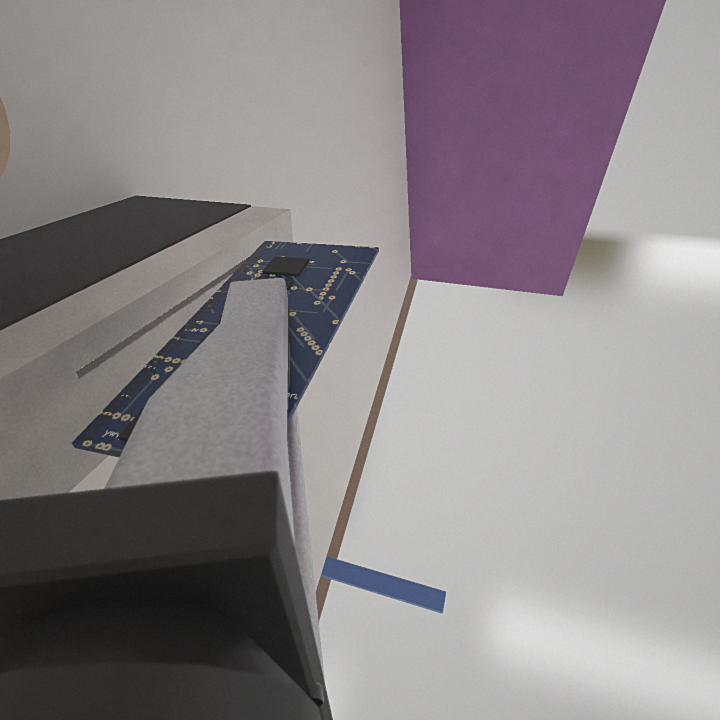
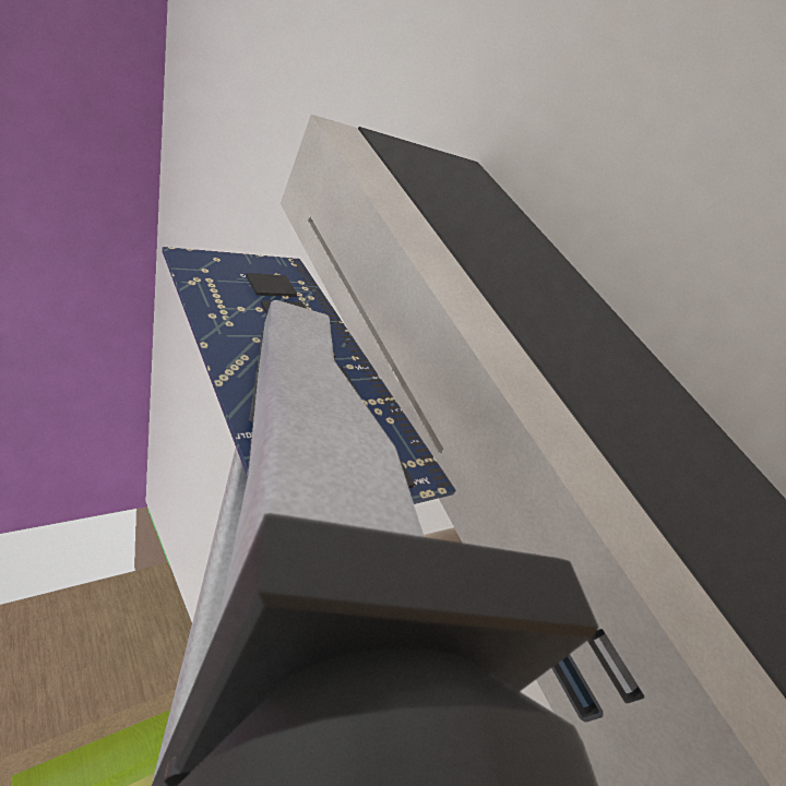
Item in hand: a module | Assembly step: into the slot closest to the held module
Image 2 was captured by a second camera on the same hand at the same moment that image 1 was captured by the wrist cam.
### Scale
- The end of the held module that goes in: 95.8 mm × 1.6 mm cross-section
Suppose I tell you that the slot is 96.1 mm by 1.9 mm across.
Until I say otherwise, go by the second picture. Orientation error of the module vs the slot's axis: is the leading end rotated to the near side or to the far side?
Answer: Near side
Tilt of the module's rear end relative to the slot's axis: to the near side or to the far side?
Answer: Far side
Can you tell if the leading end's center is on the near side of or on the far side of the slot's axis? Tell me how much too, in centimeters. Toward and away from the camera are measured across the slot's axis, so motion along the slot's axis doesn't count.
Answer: Near side, 1.0 cm
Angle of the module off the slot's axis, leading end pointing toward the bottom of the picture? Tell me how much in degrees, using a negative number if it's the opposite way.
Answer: 0
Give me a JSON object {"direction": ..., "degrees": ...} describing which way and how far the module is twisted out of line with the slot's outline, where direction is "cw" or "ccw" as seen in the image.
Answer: {"direction": "ccw", "degrees": 8}
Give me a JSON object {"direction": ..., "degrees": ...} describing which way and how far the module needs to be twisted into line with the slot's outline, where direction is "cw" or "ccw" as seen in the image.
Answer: {"direction": "cw", "degrees": 8}
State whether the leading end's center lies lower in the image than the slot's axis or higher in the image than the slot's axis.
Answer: Lower
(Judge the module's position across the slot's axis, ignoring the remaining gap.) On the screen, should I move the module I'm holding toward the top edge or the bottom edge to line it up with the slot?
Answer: top
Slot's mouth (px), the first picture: [199, 293]
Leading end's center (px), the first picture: [194, 317]
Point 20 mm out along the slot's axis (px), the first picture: [256, 301]
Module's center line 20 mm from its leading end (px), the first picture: [257, 324]
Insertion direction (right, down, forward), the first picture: [-0.95, -0.16, 0.27]
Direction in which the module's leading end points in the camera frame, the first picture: [-0.96, -0.12, 0.27]
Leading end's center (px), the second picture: [362, 353]
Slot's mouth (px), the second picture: [364, 317]
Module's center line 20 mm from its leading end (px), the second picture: [294, 355]
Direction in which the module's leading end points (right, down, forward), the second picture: [0.82, -0.07, 0.56]
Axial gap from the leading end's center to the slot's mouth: 0.8 cm
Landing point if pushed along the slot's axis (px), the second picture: [385, 352]
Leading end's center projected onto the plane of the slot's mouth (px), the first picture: [170, 313]
